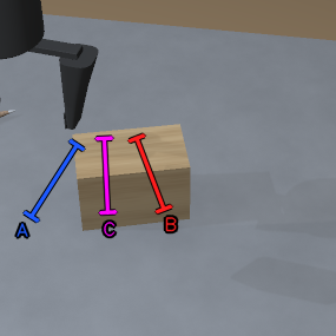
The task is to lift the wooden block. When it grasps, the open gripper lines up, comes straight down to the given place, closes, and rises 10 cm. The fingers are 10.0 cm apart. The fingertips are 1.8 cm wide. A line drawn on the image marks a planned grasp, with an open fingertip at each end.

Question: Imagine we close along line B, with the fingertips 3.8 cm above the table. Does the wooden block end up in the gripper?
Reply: Yes
